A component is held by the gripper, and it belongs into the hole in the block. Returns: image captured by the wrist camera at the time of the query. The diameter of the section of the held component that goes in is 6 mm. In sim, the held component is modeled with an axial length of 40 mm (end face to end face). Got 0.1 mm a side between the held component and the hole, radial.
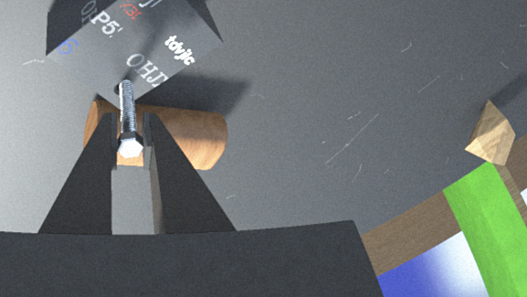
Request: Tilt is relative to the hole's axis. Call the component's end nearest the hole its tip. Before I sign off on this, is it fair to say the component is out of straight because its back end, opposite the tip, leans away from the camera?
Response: No
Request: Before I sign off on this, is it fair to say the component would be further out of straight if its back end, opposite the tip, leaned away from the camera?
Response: No
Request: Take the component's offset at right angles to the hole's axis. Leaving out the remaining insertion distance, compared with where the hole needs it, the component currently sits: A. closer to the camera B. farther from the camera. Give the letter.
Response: A
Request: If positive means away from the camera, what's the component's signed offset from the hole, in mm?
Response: -2.9 mm
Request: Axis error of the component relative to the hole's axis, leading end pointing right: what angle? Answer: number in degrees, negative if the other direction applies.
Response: 3.4
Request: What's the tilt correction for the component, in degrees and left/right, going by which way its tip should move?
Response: 3.4° left
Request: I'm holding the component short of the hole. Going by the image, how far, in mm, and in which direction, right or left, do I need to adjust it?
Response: 1.6 mm, left
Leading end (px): x=126, y=84
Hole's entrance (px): x=123, y=89
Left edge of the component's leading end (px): x=119, y=85
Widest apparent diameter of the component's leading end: 13 px
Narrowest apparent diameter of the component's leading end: 11 px
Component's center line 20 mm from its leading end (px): x=128, y=114
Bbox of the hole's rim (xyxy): [116, 84, 130, 93]
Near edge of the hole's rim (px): x=122, y=84
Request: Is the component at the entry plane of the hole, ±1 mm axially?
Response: Yes
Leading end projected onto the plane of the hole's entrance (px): x=126, y=83
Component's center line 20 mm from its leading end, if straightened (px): x=131, y=119
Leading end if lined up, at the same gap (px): x=123, y=89
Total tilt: 9.8°
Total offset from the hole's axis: 3.3 mm
